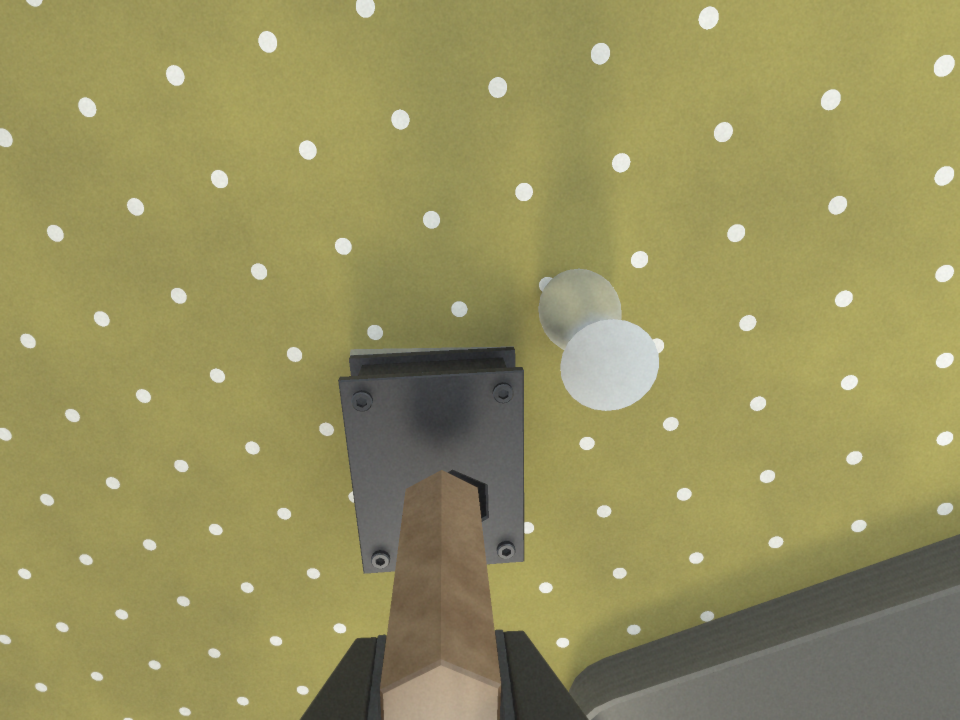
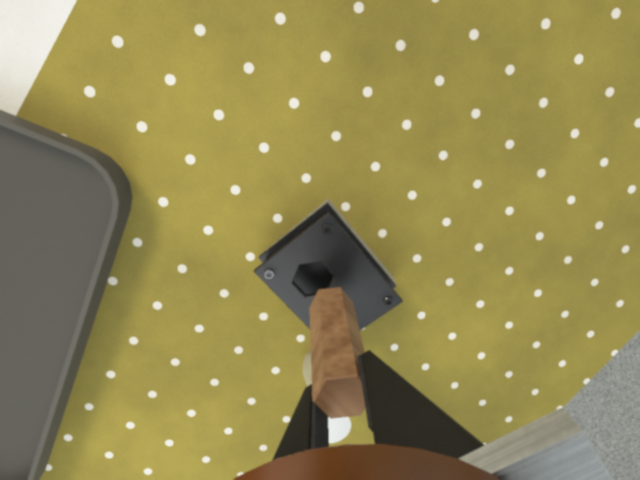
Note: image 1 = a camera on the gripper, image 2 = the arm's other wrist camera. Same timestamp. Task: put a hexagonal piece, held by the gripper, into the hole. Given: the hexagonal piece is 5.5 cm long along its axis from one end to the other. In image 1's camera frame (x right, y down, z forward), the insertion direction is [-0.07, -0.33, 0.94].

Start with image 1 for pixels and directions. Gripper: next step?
Swing the hexagonal piece's tail end 2° farther from the camera, pivoting on its tip. Twist it 3° counterclockwise, as seen from its tail end. Shift the hexagonal piece 3 mm right and 9 mm farther from the camera. Then push it straight in.

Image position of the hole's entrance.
(454, 503)

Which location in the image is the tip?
(441, 505)

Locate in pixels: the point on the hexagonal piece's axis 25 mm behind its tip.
(441, 574)

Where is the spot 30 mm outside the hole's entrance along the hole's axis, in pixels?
(457, 583)

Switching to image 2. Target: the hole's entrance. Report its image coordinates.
(313, 280)

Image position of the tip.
(331, 304)

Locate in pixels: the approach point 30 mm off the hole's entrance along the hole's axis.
(312, 313)

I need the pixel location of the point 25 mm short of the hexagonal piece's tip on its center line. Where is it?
(335, 338)

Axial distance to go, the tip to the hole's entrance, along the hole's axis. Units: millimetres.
14 mm

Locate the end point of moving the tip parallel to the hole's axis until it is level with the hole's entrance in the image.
(329, 289)

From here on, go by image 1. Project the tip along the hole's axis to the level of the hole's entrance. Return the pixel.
(441, 475)

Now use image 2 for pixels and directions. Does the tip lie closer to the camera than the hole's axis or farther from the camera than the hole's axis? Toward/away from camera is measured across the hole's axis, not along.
Farther

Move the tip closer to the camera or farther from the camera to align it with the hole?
Closer
